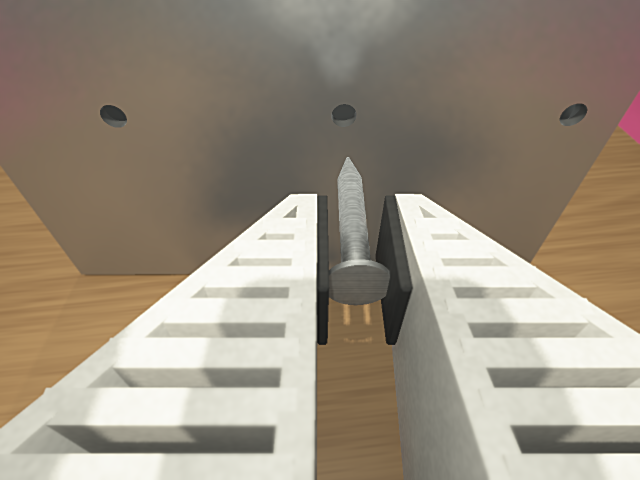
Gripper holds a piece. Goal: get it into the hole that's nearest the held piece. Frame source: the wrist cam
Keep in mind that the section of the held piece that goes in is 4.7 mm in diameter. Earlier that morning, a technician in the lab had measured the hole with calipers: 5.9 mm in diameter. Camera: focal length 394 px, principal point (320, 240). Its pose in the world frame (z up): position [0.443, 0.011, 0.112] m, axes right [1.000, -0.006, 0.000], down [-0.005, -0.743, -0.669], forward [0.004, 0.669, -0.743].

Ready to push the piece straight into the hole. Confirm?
Yes. It's lined up and straight, so guide it straight in.
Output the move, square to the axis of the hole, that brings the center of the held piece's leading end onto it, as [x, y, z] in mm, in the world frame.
[0.0, 0.0, -0.1]
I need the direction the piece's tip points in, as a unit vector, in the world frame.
[0.01, 1.00, 0.00]
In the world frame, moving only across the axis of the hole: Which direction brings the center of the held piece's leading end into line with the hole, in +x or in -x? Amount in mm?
0.0 mm
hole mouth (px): (343, 115)
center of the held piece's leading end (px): (347, 158)
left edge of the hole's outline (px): (331, 117)
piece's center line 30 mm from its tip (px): (356, 274)
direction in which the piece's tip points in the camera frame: [0.00, -0.74, 0.67]
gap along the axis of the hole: 16.7 mm
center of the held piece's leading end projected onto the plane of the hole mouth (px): (344, 115)
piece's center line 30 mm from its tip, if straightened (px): (358, 274)
